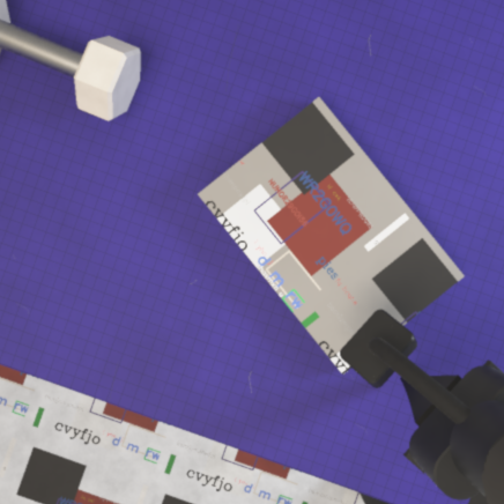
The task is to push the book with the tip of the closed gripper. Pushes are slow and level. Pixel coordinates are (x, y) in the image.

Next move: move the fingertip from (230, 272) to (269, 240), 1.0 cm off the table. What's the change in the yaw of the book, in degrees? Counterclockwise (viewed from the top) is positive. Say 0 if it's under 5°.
-7
